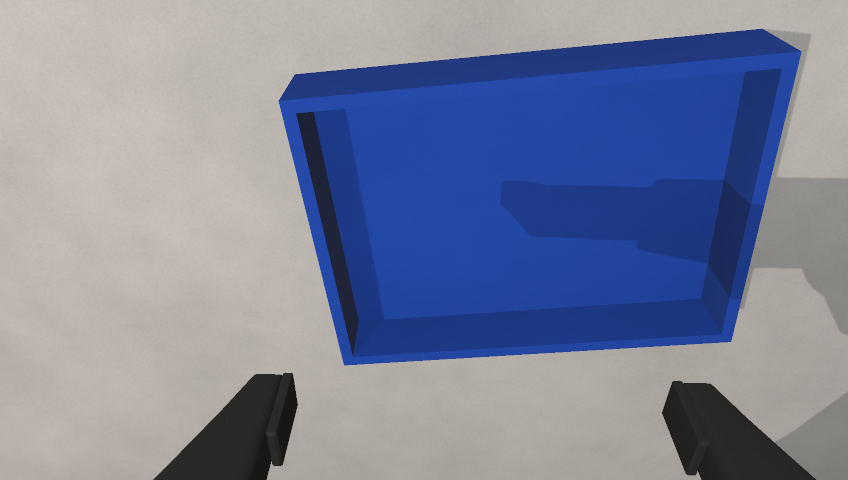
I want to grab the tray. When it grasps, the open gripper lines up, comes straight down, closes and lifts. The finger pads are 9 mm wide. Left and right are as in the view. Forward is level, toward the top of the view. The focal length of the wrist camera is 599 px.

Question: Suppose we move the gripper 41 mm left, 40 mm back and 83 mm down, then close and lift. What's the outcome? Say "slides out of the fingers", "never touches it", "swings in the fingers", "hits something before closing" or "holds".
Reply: holds

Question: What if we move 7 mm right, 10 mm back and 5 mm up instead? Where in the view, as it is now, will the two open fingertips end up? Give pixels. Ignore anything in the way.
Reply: (334, 446) and (701, 454)

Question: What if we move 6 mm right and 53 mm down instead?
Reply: (355, 238) and (624, 242)

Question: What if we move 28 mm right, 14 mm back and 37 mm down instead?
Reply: (437, 318) and (717, 323)

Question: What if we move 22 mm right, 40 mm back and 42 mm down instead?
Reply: (416, 374) and (665, 379)
